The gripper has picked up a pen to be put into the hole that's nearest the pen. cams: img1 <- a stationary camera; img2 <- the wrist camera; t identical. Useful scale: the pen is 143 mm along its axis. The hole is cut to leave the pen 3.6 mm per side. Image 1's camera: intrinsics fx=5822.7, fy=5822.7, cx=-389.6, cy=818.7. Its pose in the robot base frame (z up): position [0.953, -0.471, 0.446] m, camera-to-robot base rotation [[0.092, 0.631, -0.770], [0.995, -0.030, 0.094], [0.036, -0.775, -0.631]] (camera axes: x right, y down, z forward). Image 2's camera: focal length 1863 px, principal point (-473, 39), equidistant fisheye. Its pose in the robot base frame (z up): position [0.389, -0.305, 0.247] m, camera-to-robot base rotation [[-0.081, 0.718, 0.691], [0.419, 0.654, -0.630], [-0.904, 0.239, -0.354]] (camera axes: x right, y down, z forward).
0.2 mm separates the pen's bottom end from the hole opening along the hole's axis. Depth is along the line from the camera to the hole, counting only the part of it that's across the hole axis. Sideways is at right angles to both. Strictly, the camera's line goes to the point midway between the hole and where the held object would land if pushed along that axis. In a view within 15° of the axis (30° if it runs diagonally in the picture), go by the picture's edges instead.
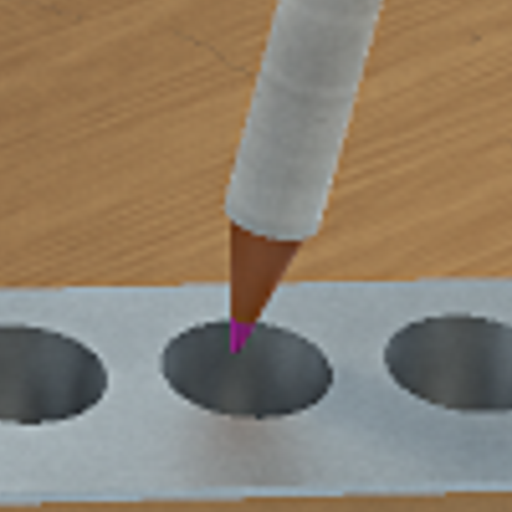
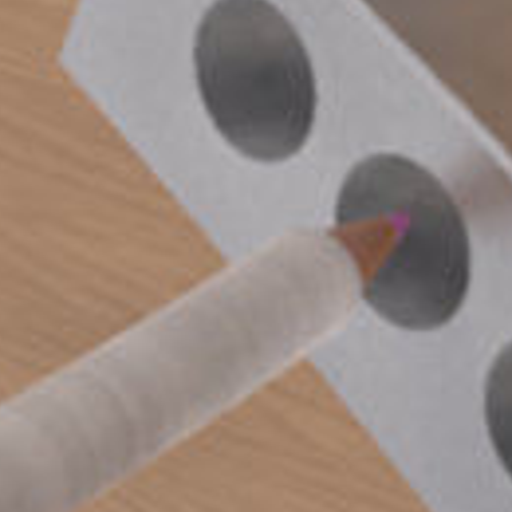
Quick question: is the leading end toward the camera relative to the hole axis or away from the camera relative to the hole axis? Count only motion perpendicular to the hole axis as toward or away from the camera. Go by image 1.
Away

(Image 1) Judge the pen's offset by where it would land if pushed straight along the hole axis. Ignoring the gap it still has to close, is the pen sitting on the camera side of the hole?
No

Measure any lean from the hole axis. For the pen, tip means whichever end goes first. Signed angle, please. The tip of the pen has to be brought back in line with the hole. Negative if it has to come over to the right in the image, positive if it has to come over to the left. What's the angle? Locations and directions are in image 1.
-7.3°

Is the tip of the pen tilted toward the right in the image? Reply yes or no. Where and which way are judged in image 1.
no

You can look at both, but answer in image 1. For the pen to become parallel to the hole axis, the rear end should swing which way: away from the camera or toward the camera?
Toward
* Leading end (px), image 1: (234, 350)
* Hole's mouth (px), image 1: (246, 368)
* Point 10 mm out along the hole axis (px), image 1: (257, 282)
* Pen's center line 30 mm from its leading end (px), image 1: (310, 75)
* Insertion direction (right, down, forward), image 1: [-0.04, 0.78, 0.63]
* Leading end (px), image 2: (407, 216)
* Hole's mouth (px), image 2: (401, 242)
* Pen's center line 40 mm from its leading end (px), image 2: (123, 404)
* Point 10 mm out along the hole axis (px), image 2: (326, 278)
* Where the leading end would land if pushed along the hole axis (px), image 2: (408, 216)
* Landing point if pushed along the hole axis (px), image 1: (234, 352)

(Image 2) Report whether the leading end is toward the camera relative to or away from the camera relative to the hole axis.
Toward

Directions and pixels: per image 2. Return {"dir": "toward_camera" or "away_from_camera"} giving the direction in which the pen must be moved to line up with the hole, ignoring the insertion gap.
{"dir": "away_from_camera"}

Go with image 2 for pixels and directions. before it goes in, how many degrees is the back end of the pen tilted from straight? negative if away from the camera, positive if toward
+7.3°

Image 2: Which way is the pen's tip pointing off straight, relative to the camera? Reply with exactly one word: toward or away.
away
